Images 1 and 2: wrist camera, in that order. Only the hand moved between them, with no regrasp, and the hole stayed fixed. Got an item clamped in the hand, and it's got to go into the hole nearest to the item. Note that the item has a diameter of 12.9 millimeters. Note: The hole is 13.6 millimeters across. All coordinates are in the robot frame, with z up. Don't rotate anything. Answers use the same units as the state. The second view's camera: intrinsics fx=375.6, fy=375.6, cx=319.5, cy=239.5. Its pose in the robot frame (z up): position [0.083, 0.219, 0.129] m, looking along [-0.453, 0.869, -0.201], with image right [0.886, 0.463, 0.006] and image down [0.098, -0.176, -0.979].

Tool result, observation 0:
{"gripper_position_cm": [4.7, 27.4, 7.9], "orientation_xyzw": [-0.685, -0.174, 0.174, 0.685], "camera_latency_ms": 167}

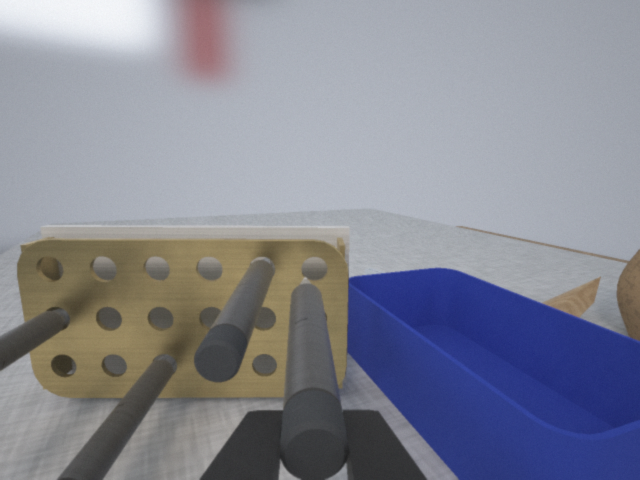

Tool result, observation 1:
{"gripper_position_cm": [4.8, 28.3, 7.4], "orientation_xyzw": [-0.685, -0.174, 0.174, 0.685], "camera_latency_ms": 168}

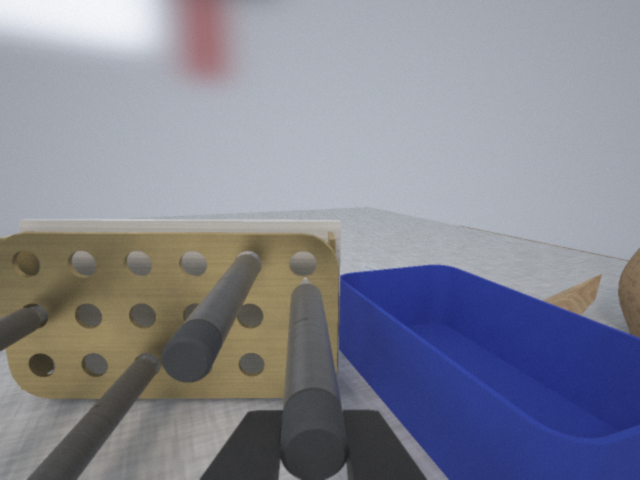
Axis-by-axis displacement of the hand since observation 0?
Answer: [0.1, 0.9, -0.5]
